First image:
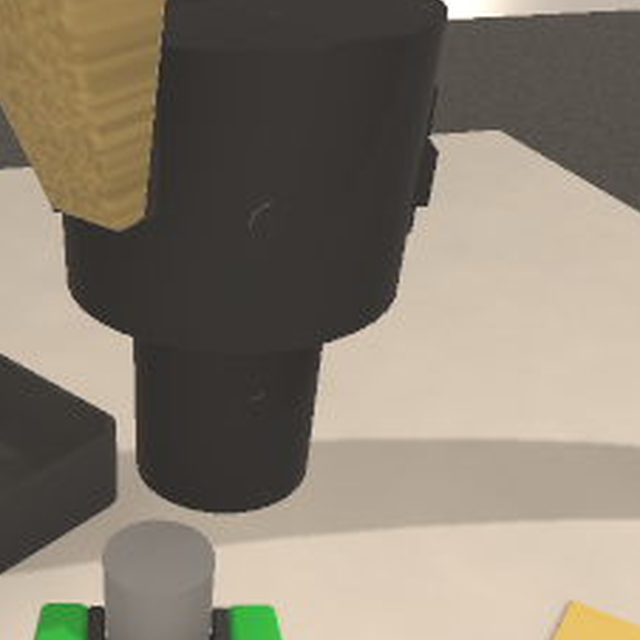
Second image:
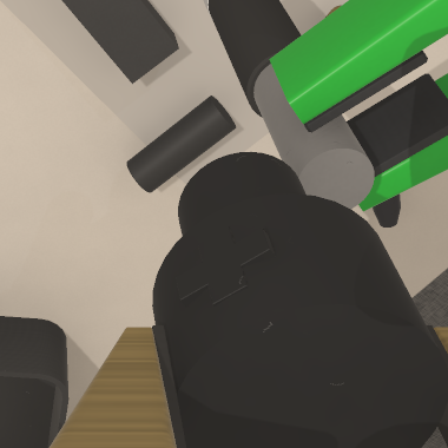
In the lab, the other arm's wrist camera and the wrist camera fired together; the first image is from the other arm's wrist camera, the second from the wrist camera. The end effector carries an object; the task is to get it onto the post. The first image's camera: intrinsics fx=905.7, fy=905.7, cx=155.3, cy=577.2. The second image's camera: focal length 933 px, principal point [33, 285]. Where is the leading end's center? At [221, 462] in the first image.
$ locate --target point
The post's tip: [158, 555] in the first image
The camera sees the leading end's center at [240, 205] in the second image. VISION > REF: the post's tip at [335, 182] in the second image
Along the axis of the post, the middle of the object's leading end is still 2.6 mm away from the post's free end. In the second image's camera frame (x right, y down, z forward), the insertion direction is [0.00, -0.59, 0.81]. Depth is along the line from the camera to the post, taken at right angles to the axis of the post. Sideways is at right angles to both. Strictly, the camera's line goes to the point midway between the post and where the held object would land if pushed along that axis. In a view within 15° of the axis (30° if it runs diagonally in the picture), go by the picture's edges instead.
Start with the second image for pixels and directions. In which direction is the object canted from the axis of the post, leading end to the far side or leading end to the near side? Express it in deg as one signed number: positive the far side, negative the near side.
-1
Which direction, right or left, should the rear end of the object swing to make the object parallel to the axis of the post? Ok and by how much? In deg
0 deg
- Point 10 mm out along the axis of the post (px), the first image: [159, 486]
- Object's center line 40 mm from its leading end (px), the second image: [292, 363]
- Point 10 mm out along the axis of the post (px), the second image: [351, 213]
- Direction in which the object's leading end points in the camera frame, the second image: [0.00, -0.60, 0.80]
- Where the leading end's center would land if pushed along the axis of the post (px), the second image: [237, 198]
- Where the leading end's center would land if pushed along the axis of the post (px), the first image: [219, 479]
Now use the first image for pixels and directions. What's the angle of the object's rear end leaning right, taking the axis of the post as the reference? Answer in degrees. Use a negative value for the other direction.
-1
